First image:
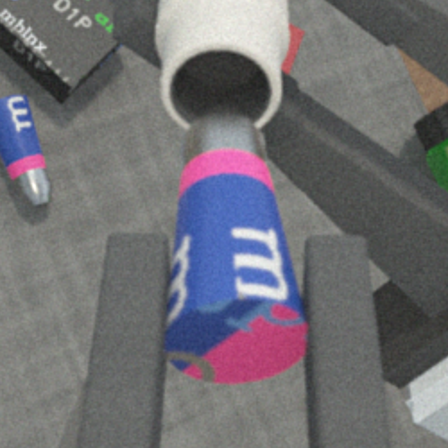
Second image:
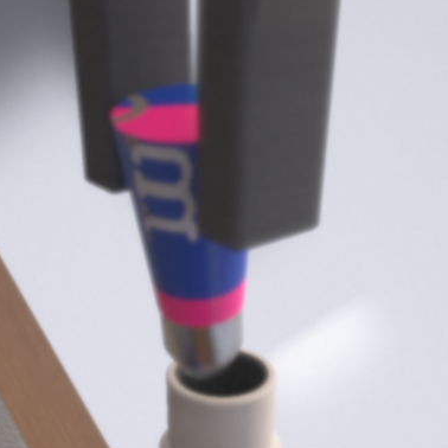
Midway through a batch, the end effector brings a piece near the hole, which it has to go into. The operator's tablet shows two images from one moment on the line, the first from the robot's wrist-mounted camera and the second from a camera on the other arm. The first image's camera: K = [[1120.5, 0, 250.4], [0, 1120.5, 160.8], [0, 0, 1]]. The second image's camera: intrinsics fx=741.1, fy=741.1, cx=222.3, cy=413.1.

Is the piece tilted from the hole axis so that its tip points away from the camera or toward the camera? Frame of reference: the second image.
Away

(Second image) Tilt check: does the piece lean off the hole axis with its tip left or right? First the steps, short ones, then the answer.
Tip at (205, 364)
30 mm back along its center line: (191, 168)
If it were straight, that would be at (206, 156)
The difference has a component of 14.4 px left
At about 8.24 px/mm, that's 14.4 / 8.24 = 1.7 mm
Its tail end leans asin(1.7 / 30) = 3° that way, so its tip points right
Final answer: Right

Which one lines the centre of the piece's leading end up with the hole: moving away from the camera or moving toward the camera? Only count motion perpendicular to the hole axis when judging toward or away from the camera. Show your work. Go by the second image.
The second image: tip at (205, 364), hole at (221, 372)
The first image: tip at (220, 122), hole at (220, 92)
Let g be the gap along the axis, d the offset away from the second image's camera, and s the offset to the right in the second image
s ≈ -2.5 mm
In the second image it looks 1.0 mm out along the axis: 0.85 g + 0.52 d + 0.01 s = 1.0
In the first image it looks 4.1 mm out along the axis: 0.57 g - 0.51 d - 0.65 s = 4.1
Solving: g = 2.5 mm, d = -2.1 mm
Final answer: Away

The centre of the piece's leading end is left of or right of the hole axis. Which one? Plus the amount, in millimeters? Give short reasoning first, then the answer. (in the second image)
Tip at (205, 364), hole at (221, 372)
Gap along the axis ≈ 2.5 mm
Pushed straight in, it lands at (205, 379)
Its miss has a component of 16.5 px left
Scale that way ≈ 6.68 px/mm
Offset = 16.5 / 6.68 = 2.5 mm
Final answer: Left, 2.5 mm
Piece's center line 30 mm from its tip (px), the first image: (233, 295)
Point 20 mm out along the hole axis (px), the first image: (217, 184)
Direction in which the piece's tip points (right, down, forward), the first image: [-0.07, -0.72, 0.69]
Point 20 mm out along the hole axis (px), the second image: (224, 246)
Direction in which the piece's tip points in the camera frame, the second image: [0.04, 0.73, 0.68]
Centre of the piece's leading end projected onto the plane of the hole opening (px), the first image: (221, 111)

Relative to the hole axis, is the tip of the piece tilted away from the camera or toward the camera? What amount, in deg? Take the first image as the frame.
Toward, 8°

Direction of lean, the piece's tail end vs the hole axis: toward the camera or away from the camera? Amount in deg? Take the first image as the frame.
Away, 8°
